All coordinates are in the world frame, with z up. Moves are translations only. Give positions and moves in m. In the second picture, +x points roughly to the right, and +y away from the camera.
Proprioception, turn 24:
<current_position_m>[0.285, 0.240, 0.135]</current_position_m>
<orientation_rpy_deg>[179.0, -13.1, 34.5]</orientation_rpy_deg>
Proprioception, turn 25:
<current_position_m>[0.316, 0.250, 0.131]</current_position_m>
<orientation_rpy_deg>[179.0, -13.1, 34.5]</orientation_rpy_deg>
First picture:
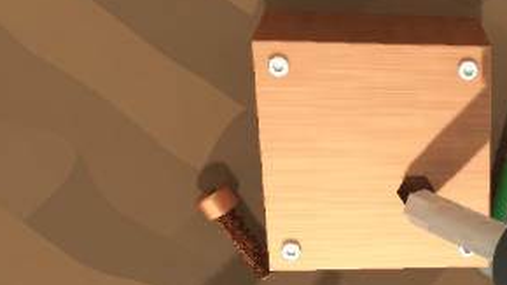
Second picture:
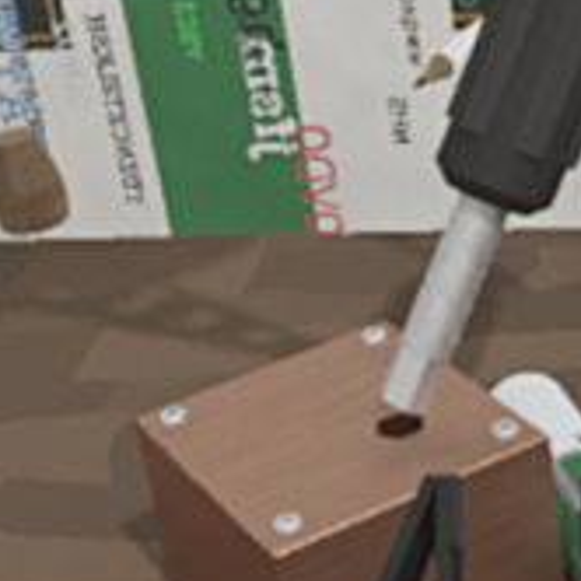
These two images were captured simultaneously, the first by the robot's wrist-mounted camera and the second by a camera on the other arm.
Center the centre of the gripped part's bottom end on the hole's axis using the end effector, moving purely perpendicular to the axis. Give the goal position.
[0.315, 0.252, 0.131]
